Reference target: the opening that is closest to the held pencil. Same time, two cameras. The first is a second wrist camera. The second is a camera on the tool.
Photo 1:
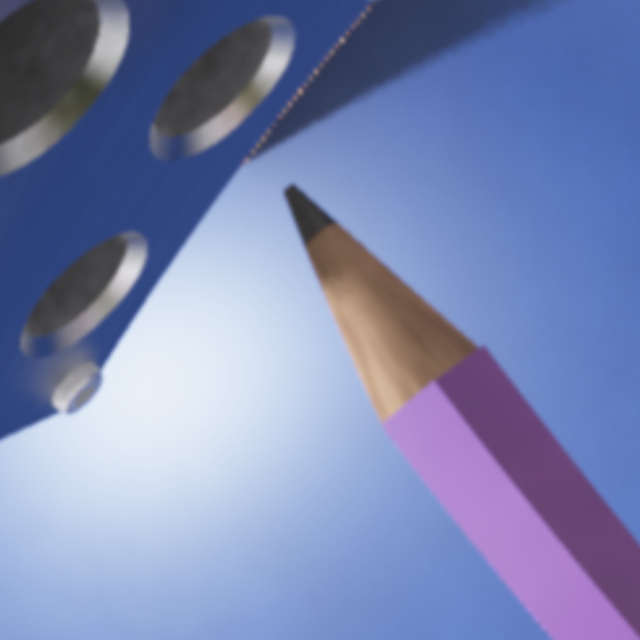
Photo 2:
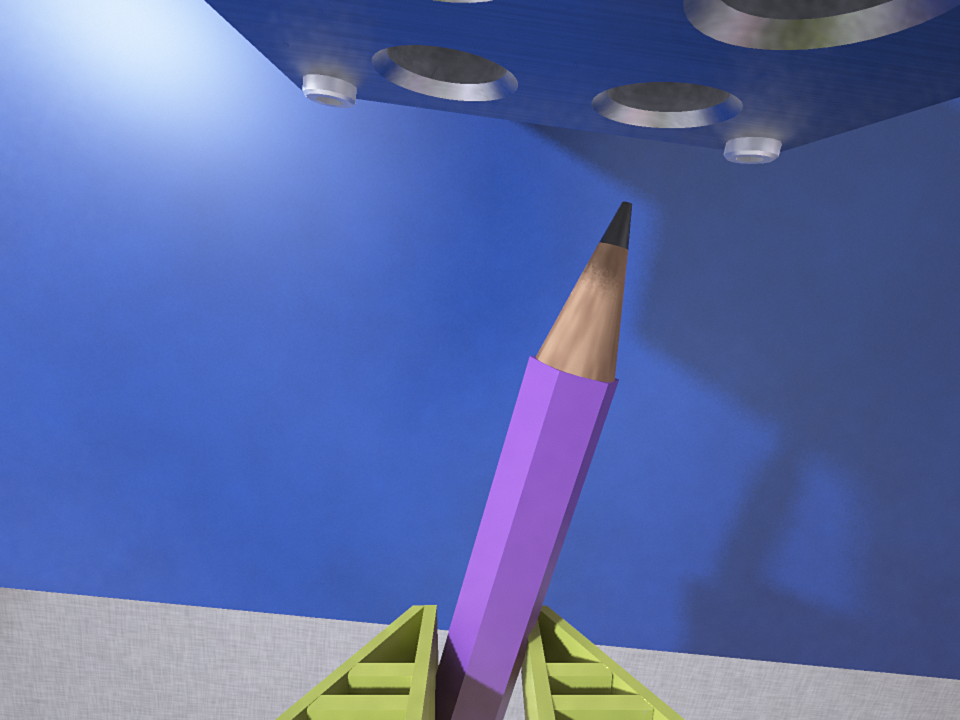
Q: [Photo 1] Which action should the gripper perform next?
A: Tilt the held pencil's rear end 8 degrees toward the top of the picture, pivoting on its leading end. Move the held pencil 1.4 mm toward the top of the picture and 1.0 mm nearer to the camera. Then slide it straight in.
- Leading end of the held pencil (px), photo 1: [288, 188]
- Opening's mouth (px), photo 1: [223, 90]
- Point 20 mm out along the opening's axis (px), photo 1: [398, 275]
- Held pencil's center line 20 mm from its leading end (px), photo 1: [446, 406]
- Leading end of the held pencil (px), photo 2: [627, 203]
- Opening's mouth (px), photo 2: [663, 108]
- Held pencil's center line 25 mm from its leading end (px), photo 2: [557, 422]
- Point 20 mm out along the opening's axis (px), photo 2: [623, 308]
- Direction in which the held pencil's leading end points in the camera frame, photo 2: [0.26, -0.94, -0.21]
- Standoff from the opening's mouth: 9.1 mm
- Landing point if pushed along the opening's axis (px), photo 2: [645, 107]
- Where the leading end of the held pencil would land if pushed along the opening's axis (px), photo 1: [214, 107]
